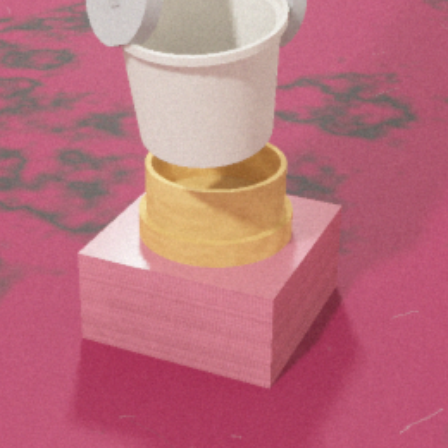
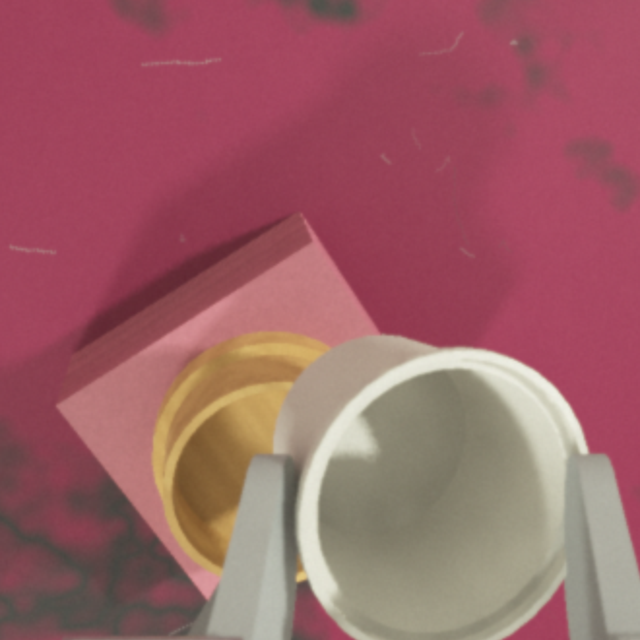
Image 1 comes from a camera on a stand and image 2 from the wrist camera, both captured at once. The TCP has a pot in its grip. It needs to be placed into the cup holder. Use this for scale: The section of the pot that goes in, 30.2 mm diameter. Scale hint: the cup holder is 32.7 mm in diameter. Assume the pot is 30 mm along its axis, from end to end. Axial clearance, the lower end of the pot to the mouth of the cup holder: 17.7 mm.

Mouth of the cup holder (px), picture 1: (215, 160)
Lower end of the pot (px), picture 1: (206, 128)
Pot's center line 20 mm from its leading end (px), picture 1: (201, 53)
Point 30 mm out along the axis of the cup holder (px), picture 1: (217, 47)
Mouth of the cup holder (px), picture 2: (275, 486)
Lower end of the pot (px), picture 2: (374, 437)
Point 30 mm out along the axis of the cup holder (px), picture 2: (291, 586)
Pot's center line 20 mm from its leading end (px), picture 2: (423, 479)
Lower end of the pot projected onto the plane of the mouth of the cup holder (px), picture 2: (357, 392)
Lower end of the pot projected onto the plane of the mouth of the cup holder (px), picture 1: (206, 197)
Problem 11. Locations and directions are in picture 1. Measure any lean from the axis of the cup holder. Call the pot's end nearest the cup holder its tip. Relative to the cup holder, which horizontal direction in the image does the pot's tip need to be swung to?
Left
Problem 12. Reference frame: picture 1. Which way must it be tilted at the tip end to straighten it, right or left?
left
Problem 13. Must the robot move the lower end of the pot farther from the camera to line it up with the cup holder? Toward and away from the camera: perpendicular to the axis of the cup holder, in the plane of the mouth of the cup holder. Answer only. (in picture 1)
Yes
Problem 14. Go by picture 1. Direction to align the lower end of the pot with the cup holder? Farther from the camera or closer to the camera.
Farther
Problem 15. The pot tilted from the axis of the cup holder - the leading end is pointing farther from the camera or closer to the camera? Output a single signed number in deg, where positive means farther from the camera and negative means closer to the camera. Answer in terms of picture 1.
+11.1
